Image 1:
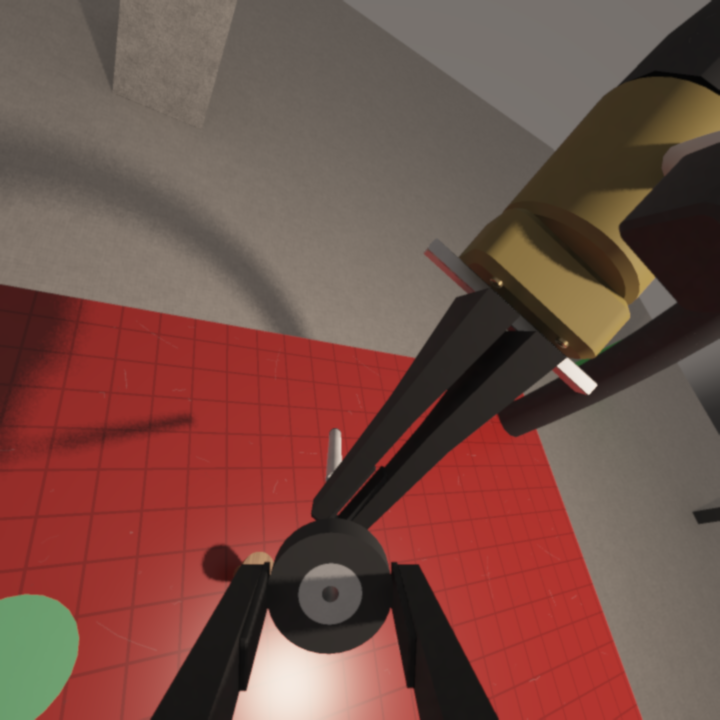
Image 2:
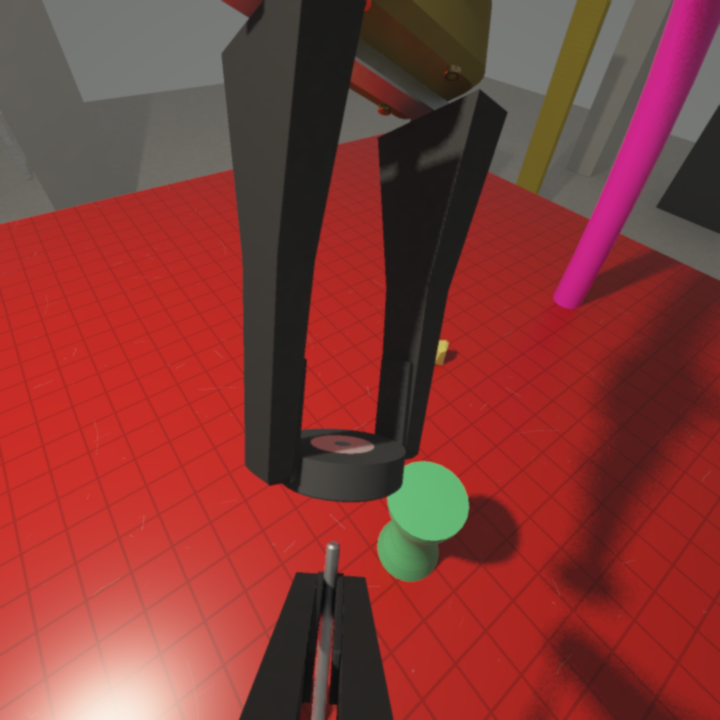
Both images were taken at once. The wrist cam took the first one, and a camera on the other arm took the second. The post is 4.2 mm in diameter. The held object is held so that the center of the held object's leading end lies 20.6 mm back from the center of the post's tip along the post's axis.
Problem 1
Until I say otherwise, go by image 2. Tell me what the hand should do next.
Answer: It's lined up and straight, so push it straight on.
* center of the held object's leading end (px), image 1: (330, 573)
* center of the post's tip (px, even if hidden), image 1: (331, 541)
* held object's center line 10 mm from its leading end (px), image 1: (330, 593)
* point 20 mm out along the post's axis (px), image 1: (331, 572)
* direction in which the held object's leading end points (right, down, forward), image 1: [-0.06, -0.06, 1.00]
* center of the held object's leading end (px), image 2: (339, 477)
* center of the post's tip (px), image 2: (333, 543)
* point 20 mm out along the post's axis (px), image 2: (339, 479)
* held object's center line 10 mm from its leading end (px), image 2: (342, 444)
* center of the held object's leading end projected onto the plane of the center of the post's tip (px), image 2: (333, 543)
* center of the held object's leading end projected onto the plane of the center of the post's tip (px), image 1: (331, 541)

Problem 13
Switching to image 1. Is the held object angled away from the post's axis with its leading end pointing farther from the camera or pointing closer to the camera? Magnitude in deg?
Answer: 0°
